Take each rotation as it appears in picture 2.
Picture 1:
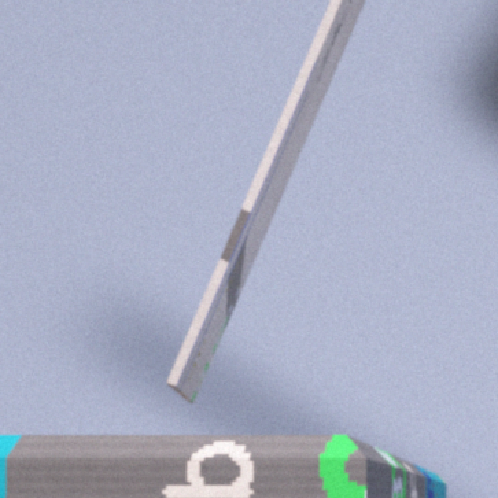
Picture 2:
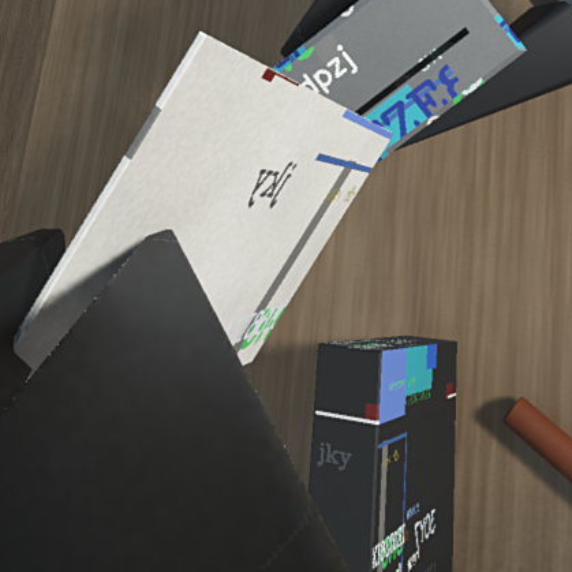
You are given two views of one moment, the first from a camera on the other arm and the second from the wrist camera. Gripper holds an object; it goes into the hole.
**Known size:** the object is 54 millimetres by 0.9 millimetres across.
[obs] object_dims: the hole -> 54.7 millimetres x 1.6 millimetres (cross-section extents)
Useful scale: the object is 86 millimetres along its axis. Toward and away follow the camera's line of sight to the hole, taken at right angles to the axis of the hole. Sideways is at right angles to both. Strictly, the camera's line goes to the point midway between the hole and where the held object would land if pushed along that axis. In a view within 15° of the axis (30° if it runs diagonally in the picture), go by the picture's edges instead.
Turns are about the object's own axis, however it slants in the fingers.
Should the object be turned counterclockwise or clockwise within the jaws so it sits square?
counterclockwise
